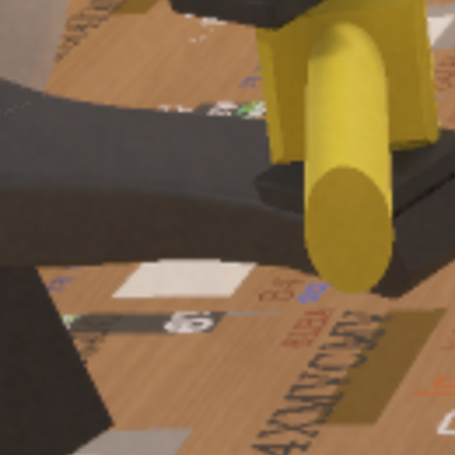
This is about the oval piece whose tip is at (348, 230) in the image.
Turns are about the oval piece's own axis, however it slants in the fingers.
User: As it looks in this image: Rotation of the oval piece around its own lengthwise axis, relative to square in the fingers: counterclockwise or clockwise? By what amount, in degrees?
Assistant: clockwise, 16 degrees
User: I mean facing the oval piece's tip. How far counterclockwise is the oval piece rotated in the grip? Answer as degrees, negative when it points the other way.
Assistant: -16
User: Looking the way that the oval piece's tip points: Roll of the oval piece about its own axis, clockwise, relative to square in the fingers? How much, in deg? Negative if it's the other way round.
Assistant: -16
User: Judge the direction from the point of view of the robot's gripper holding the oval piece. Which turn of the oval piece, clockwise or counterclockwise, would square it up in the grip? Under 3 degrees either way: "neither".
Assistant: clockwise
